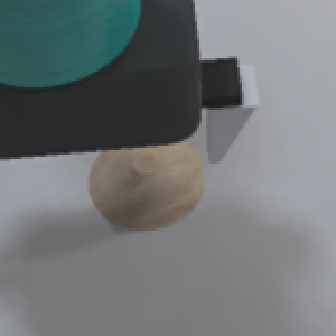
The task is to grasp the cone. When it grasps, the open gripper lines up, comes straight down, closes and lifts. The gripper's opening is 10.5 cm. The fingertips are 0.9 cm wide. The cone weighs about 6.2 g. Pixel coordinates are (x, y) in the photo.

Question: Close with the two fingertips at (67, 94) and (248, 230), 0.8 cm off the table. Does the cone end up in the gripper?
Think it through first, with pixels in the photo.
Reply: Way in: clear.
The fingers overlap it by 0.5 cm from their tips.
They meet a corner or a slope.
That's too steep for friction to hold.
Answer: No
